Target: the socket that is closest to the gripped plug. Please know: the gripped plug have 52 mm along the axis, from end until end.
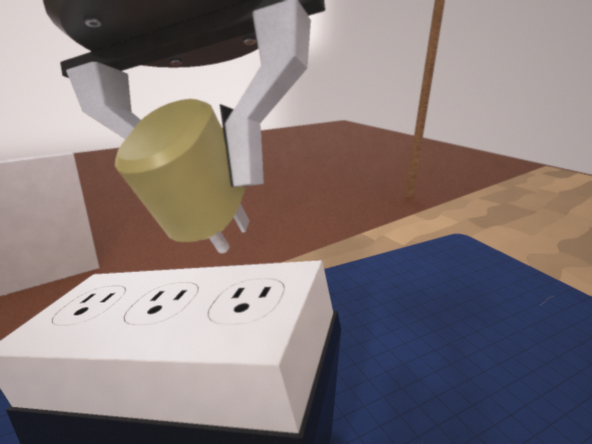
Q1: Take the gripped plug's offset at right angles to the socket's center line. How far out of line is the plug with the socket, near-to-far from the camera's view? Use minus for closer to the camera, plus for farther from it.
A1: +2 mm
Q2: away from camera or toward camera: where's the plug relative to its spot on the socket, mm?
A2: away from camera, 2 mm
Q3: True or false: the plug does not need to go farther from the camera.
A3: True
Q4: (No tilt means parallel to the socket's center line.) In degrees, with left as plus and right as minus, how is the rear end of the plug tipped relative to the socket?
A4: +11°
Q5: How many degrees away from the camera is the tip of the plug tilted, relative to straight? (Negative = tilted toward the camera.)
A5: 20°
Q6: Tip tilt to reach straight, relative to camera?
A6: 20° toward the camera.
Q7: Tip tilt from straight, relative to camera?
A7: 20° away from the camera.
